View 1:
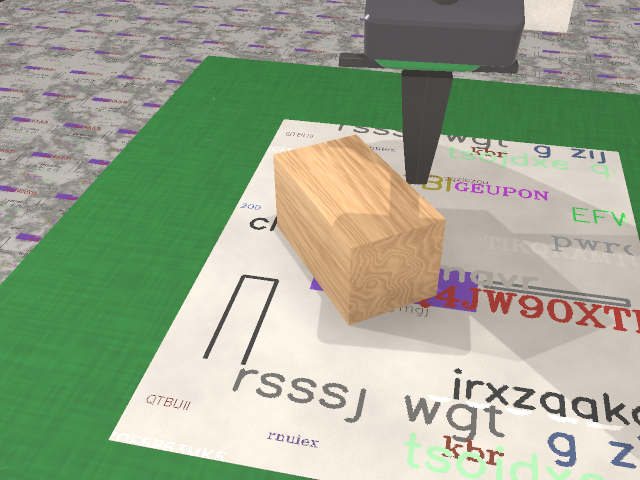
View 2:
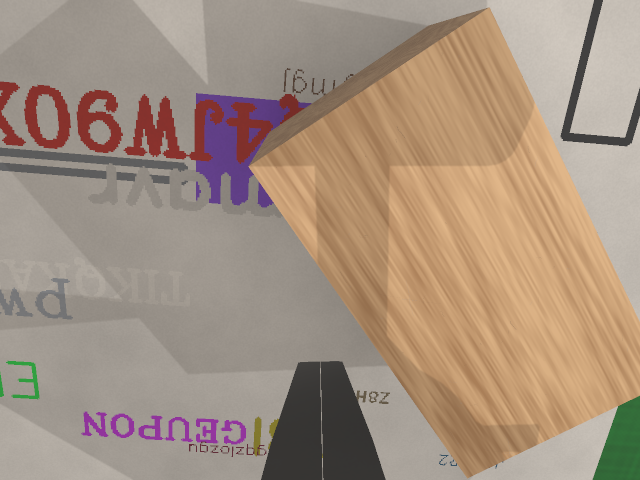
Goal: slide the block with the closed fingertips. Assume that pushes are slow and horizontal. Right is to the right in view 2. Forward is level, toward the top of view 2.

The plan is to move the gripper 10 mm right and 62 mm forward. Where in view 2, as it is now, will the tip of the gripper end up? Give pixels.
(357, 177)

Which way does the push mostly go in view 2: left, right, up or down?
up

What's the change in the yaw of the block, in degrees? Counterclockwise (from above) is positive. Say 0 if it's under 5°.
-24

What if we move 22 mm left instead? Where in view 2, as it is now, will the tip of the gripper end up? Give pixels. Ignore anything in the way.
(251, 367)

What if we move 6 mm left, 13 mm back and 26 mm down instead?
(304, 357)

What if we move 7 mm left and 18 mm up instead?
(297, 401)

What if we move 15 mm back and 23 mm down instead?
(319, 366)

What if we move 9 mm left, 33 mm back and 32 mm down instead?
(298, 390)
